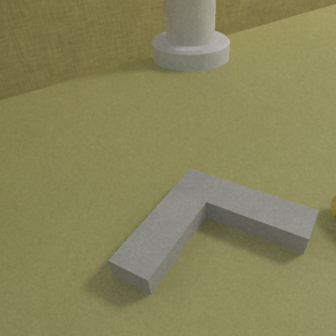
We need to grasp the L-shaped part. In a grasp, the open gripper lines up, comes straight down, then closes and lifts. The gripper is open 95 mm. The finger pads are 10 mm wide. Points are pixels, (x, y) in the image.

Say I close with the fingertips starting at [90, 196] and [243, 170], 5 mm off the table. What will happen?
A finger catches its edge, and pushes it aside.
